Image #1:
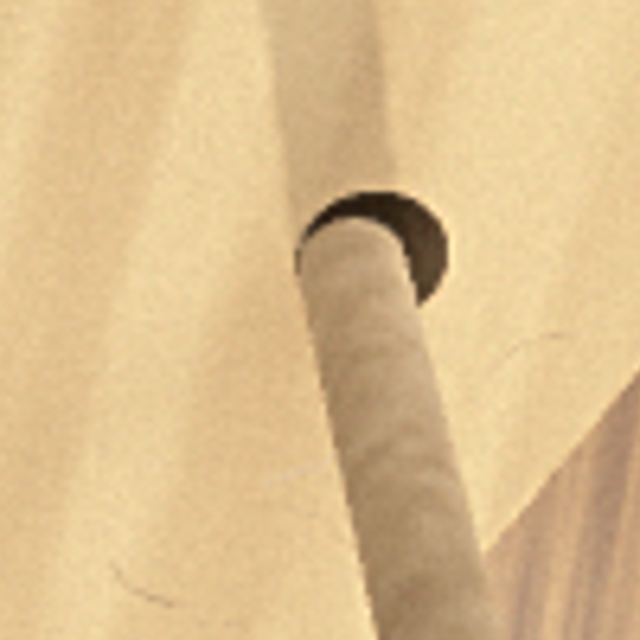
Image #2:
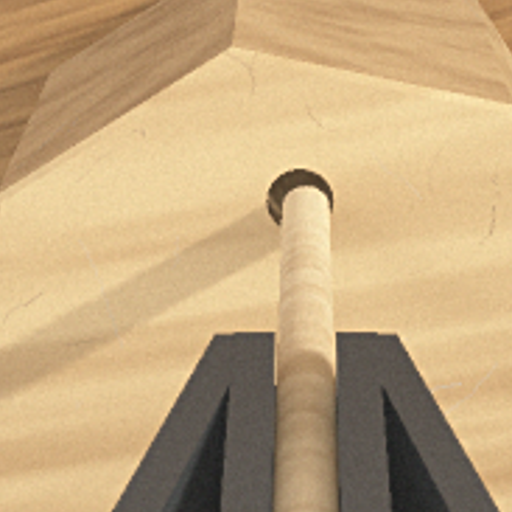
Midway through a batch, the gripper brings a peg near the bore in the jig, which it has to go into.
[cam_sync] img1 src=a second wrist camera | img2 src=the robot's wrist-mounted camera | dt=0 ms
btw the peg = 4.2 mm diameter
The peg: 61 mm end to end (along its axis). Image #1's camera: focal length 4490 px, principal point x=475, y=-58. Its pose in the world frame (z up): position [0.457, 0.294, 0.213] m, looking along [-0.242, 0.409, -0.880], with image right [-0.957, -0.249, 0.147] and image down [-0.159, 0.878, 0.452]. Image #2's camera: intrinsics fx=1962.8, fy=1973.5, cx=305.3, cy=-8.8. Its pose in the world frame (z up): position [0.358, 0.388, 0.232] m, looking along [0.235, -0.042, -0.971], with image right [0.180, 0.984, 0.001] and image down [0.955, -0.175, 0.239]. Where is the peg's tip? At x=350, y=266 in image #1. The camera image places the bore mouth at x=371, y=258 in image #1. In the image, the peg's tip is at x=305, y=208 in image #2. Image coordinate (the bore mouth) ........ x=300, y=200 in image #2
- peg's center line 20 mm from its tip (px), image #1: x=421, y=562
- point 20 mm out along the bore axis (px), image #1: x=444, y=553
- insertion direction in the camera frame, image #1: [-0.15, -0.45, 0.88]
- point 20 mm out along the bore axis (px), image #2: x=299, y=286
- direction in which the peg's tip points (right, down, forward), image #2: [0.00, -0.24, 0.97]
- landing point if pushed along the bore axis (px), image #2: x=305, y=208
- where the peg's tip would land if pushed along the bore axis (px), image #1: x=350, y=264

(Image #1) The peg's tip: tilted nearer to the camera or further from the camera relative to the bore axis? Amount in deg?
0°

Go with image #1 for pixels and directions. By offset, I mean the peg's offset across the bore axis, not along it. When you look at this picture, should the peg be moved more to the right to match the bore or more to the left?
right

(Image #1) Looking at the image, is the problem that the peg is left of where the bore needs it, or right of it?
It's left of it.

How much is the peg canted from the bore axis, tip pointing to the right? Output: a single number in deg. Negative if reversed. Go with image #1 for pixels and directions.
0

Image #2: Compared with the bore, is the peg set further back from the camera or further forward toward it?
Further back

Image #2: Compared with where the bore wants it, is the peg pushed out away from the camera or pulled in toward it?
Pushed out
